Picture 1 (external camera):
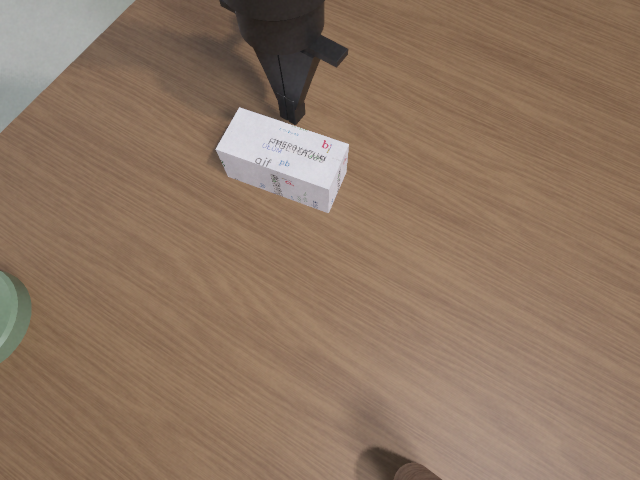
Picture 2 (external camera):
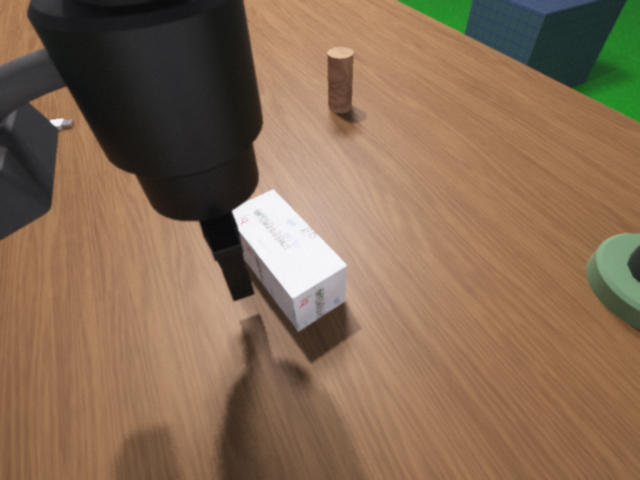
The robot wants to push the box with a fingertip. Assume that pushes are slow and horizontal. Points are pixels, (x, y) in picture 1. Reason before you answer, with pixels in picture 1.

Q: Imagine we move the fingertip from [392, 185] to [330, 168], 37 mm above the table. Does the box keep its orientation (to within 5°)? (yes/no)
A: Center of mass: [284, 161]
Looking along the push, its line passes 2 mm left of the center of mass.
That leaves almost no lever to turn it.
Answer: yes
